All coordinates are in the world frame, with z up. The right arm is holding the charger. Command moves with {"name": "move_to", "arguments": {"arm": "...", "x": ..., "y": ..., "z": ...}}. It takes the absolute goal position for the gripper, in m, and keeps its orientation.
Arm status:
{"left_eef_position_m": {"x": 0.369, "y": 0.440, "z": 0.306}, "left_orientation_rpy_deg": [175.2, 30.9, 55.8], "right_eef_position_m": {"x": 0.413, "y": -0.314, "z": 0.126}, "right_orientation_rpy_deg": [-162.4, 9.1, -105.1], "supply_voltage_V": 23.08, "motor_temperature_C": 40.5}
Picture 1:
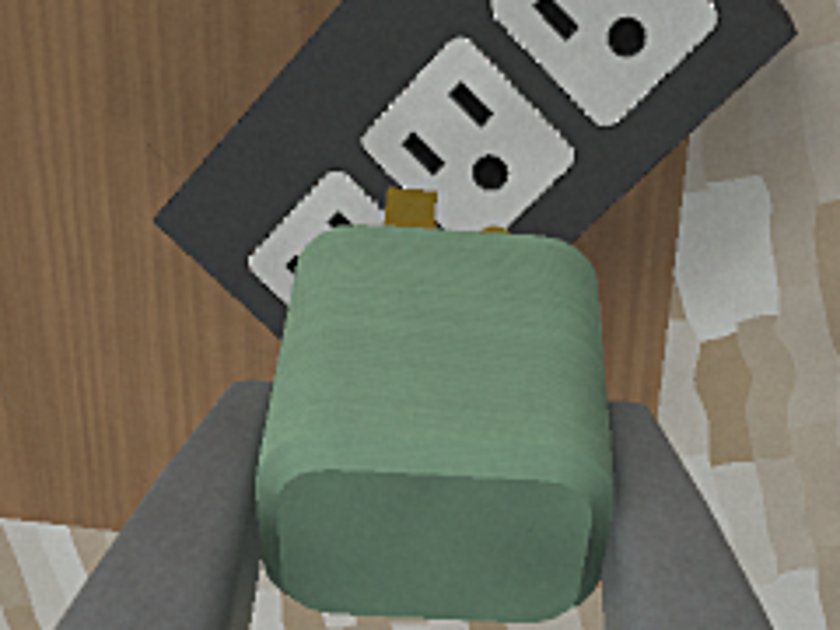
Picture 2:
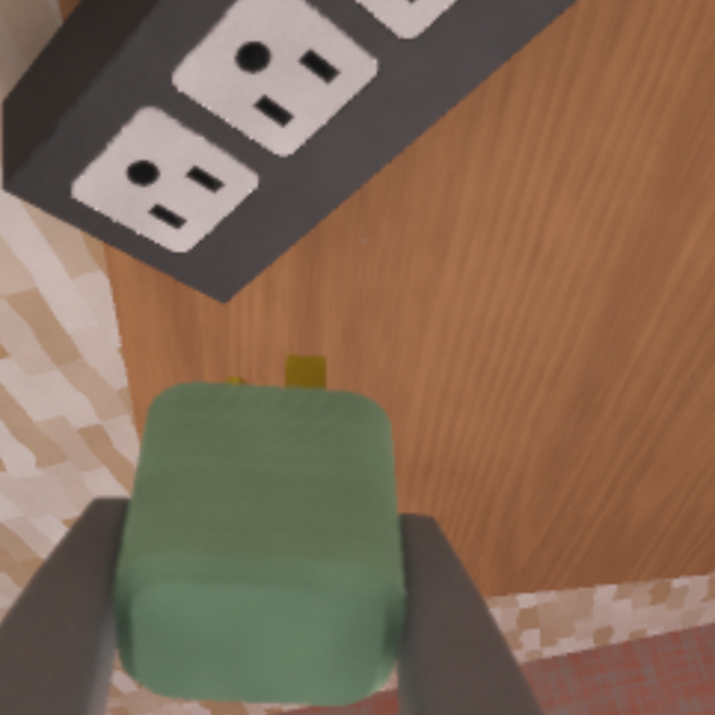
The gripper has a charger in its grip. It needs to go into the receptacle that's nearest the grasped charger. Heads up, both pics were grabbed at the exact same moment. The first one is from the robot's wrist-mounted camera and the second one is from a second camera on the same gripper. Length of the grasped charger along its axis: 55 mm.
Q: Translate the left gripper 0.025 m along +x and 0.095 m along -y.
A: {"name": "move_to", "arguments": {"arm": "left", "x": 0.394, "y": 0.345, "z": 0.306}}
